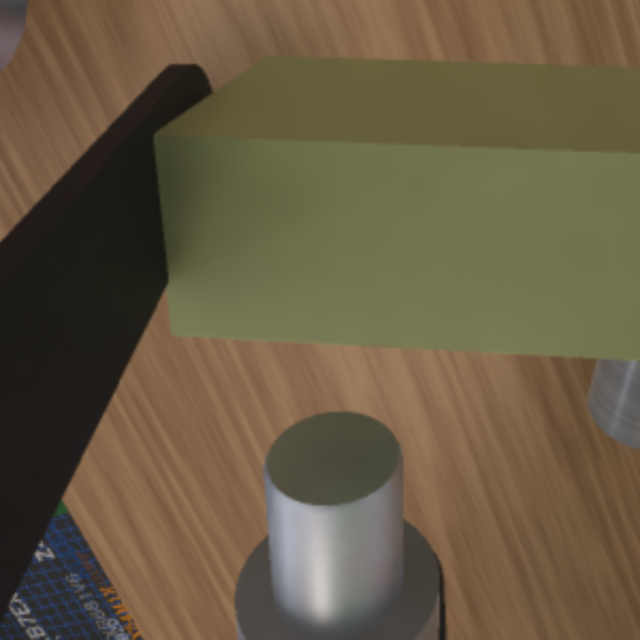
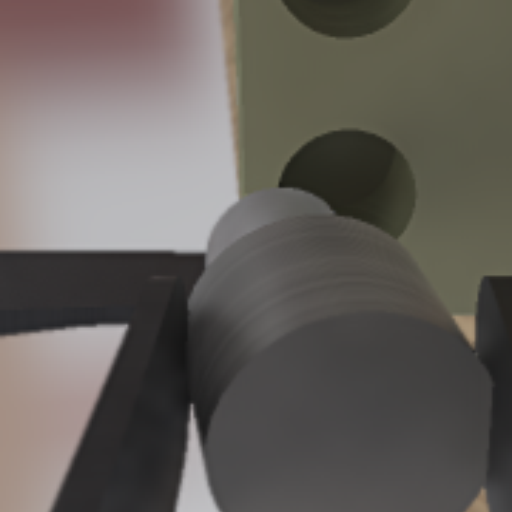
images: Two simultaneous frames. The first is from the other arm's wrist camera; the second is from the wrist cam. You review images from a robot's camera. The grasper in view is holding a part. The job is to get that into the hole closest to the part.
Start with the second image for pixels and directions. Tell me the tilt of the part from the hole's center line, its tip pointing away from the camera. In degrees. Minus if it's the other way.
-3
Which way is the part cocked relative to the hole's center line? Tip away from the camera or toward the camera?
Toward
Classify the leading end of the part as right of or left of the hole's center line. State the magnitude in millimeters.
Left, 10.3 mm
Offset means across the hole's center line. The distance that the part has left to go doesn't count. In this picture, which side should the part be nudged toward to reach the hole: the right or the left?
It should be nudged toward the right.
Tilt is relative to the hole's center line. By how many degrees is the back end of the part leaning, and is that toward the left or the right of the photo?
6°, toward the right.
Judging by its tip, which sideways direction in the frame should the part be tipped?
Right
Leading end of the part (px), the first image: [333, 455]
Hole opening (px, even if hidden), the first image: [352, 291]
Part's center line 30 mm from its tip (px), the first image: [340, 620]
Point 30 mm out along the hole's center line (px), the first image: [358, 482]
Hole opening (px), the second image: [346, 197]
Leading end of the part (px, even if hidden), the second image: [276, 252]
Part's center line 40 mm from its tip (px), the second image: [343, 418]
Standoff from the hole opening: 18.0 mm
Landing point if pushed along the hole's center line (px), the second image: [270, 203]
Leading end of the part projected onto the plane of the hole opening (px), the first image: [328, 330]
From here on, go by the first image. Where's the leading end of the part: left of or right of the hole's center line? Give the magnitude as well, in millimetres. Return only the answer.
Left, 3.1 mm
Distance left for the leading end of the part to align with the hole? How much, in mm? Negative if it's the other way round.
-3.1
